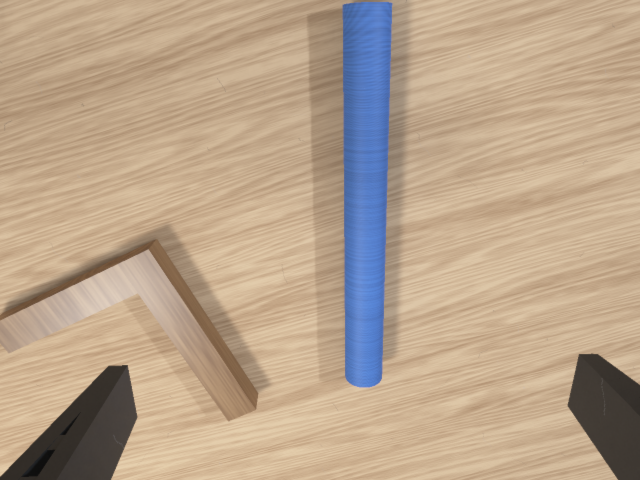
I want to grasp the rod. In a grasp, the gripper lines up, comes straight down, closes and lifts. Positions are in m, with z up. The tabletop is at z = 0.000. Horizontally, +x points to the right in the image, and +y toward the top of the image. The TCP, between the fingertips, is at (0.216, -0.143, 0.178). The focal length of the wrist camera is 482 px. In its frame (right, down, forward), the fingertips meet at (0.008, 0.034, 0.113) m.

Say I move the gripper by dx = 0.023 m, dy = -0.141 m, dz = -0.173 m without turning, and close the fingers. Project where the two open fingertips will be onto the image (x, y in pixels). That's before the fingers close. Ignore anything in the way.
(282, 392) and (434, 388)

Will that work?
No.

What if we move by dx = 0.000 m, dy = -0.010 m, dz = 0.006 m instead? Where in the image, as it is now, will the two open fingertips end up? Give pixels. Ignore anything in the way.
(129, 446) and (578, 434)

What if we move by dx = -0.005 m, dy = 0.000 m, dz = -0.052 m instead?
(169, 289) and (479, 282)

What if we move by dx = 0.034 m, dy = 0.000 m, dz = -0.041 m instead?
(285, 303) and (611, 296)
